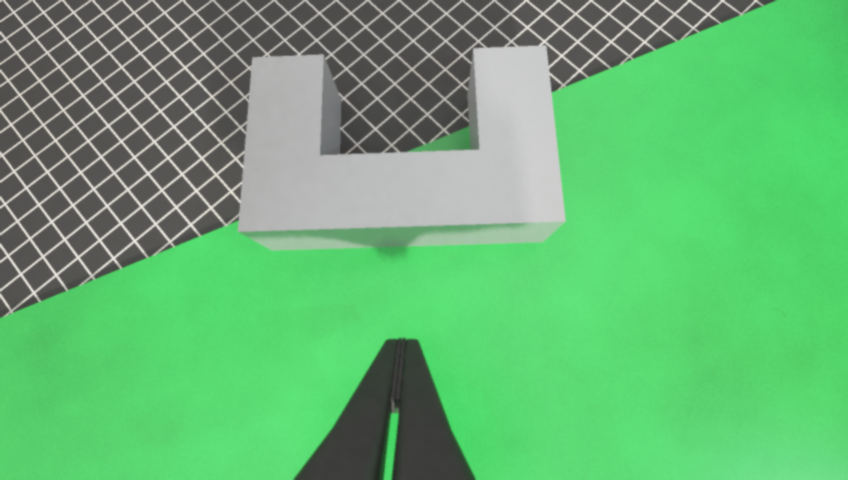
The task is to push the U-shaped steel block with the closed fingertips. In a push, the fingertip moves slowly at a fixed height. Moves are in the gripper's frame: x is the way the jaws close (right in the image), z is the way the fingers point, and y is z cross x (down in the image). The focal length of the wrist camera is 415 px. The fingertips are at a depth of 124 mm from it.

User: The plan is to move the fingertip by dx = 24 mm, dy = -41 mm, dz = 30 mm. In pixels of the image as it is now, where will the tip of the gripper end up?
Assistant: (477, 181)

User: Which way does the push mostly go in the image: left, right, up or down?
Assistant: up

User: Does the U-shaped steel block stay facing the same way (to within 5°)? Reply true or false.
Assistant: false

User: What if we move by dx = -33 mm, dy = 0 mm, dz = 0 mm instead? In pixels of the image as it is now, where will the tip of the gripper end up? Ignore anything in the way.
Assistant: (293, 344)

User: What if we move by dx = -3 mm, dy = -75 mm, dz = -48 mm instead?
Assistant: (327, 74)

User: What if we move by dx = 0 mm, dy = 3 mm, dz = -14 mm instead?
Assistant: (399, 383)

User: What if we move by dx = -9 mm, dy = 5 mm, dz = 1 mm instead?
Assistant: (373, 356)

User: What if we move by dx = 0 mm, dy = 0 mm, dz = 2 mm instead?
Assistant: (402, 339)

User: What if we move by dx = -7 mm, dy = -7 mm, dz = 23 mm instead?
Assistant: (384, 287)
